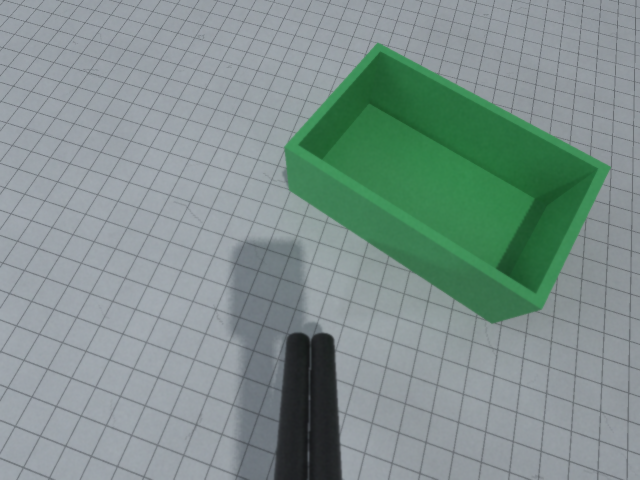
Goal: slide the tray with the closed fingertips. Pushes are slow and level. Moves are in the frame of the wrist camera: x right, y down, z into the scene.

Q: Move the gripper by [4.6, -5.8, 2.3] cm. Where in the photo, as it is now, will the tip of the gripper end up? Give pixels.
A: [419, 201]

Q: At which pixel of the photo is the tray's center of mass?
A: [430, 184]

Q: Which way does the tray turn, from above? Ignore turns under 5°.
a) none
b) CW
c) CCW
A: a
